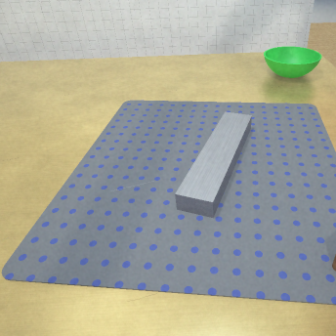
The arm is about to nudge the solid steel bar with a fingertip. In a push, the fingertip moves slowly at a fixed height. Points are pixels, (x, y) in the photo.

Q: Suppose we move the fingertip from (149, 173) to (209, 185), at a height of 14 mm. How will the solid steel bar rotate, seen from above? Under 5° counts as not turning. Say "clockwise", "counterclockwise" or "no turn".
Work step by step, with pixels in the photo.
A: In the photo, it goes mostly right.
The center of mass is at (220, 155).
The push's line passes below the center of mass.
Pushing right, below the center of mass, turns it counterclockwise.
Answer: counterclockwise
